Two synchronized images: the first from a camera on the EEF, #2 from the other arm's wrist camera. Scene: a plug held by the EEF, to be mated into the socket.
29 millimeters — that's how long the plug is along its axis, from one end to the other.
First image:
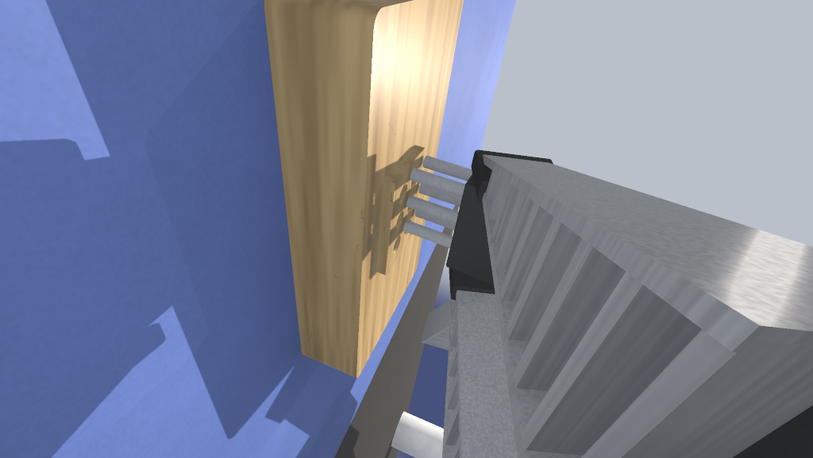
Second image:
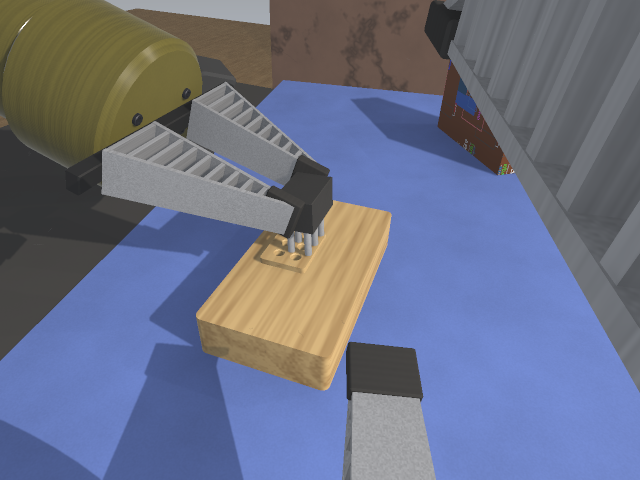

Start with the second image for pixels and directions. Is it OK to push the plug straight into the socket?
Not yet. Swing the plug's rear end 3 deg to the right, pivoting on its leading end. Shift the plug 5.6 mm to the left and 1.1 mm toward the viewer. Then push it straight in.
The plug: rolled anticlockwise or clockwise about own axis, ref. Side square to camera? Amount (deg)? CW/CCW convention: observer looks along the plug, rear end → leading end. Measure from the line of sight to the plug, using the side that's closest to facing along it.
23 deg clockwise
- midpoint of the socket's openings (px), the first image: (405, 212)
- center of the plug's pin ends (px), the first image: (415, 194)
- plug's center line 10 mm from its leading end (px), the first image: (450, 206)
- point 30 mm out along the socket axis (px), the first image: (519, 248)
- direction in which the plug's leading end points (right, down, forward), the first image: [-0.91, -0.33, 0.25]
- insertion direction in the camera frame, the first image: [-0.93, -0.30, 0.21]
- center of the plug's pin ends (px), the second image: (306, 242)
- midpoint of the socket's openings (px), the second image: (294, 244)
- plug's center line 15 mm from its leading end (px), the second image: (305, 214)
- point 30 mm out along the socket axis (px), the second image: (293, 186)
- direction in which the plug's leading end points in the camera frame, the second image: [0.03, 0.82, 0.57]
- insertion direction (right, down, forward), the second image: [-0.02, 0.81, 0.59]
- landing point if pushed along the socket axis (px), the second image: (306, 243)
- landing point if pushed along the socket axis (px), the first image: (413, 193)
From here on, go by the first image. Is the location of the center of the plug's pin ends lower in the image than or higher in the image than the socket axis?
higher
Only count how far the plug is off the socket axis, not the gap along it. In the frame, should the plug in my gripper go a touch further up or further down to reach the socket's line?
down
